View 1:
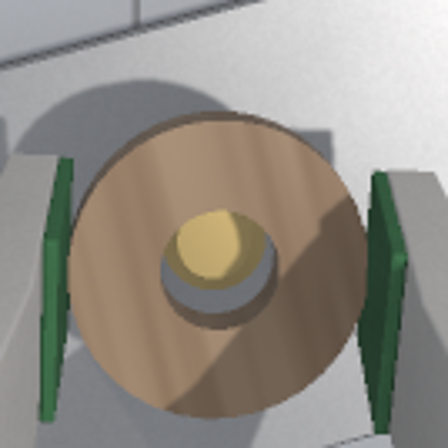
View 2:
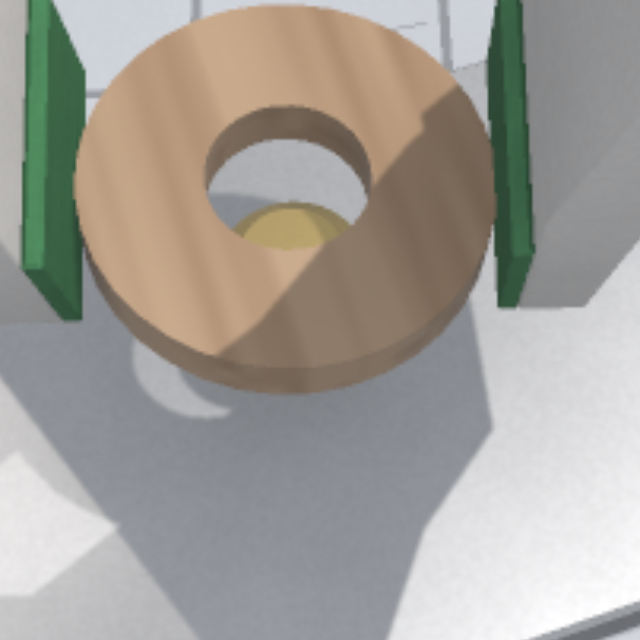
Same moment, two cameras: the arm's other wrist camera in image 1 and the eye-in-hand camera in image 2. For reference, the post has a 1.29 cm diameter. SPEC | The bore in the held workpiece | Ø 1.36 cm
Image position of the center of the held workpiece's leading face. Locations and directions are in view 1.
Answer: (215, 255)

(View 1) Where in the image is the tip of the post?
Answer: (214, 241)

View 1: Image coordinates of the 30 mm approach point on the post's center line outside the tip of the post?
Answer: (221, 316)

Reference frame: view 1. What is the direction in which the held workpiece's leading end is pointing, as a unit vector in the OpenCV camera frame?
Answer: [-0.10, -0.07, 0.99]

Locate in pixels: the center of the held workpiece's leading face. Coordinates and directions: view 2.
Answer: (286, 208)

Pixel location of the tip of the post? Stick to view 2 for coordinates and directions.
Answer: (290, 251)

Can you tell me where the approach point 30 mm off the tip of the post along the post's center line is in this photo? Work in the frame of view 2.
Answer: (270, 37)

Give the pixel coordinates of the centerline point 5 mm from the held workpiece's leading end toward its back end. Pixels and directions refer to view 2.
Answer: (288, 177)

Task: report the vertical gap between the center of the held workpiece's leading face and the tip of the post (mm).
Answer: 6.9 mm

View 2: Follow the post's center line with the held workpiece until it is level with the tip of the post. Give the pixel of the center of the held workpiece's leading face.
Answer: (290, 251)

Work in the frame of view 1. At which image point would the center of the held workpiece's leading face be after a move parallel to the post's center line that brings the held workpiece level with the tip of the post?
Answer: (214, 241)

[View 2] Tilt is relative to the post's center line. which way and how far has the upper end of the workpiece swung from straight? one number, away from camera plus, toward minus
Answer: -3.4°

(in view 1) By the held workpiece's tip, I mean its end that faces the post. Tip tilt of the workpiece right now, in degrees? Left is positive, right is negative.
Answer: +4.0°

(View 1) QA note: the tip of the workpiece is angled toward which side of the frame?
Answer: Left

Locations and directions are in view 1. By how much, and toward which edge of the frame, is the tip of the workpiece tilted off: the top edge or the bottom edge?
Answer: 3.3° toward the top edge

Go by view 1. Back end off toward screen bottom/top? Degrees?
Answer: Toward screen bottom, 3.3°
